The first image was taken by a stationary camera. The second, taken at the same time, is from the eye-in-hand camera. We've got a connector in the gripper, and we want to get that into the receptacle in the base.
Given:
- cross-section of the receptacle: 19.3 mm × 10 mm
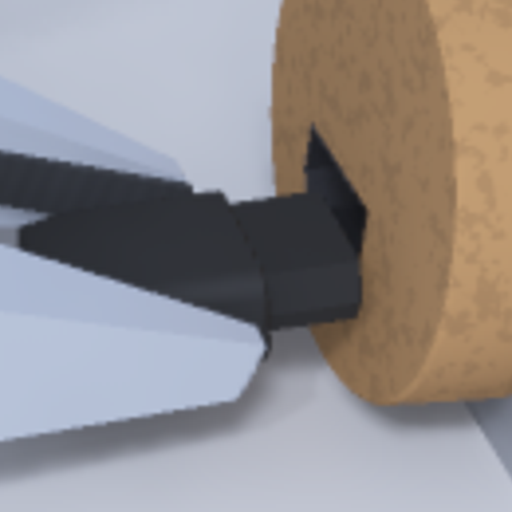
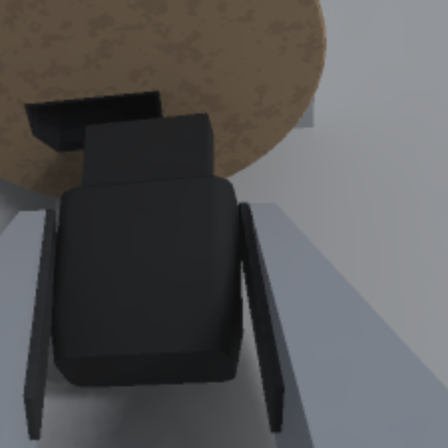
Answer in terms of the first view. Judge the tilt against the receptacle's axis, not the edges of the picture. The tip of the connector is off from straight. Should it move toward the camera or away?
away

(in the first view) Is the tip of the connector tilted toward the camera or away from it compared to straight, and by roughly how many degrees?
Toward the camera, 9°

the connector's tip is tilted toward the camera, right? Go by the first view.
yes

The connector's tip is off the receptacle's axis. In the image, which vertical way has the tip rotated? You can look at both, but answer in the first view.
Up

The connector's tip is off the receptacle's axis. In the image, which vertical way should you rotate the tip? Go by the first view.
Down

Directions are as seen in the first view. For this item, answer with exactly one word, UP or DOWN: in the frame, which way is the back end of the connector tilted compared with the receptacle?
DOWN

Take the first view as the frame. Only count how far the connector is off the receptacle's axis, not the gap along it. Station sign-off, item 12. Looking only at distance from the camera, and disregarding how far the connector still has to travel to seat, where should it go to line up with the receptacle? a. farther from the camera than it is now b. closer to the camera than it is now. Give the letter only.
a

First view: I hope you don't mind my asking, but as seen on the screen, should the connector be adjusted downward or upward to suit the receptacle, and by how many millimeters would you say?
Upward, 6.7 mm

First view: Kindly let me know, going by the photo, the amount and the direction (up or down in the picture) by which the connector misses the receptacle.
Down, 6.7 mm

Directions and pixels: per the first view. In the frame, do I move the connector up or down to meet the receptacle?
up
